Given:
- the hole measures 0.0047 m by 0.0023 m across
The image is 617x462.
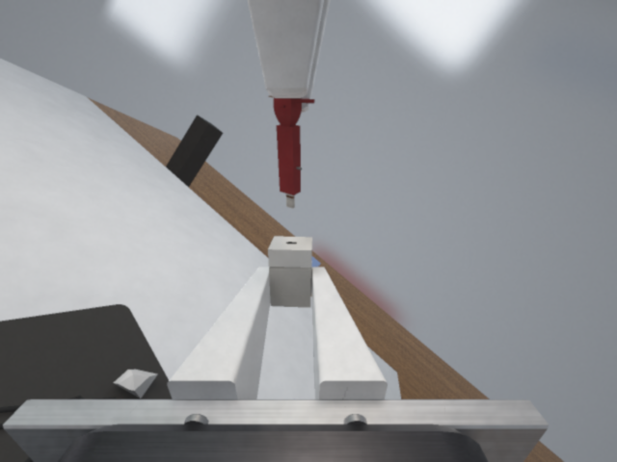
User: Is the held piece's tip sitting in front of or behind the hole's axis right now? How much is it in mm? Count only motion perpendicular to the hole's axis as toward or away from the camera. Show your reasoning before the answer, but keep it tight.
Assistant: Tip at (290, 206), hole at (291, 242)
Gap along the axis ≈ 16.8 mm
Pushed straight in, it lands at (291, 242)
Its miss has a component of 0.0 px away from the viewer
Scale that way ≈ 0.81 px/mm
Offset = 0.0 / 0.81 = 0.0 mm
=> 0.0 mm

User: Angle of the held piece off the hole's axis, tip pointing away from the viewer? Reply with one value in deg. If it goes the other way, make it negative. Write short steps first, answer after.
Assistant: If it were straight, the held piece would be seen about 77° from end-on
It's seen about 64° from end-on
Its tail end leans 77 - 64 = 13° toward the viewer, so its tip points away from the viewer
=> 13
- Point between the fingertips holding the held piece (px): (290, 103)
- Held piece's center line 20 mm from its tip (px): (289, 160)
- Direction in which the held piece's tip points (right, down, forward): [0.00, 0.86, 0.51]
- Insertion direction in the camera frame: [-0.01, 0.95, 0.32]
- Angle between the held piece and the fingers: 19°
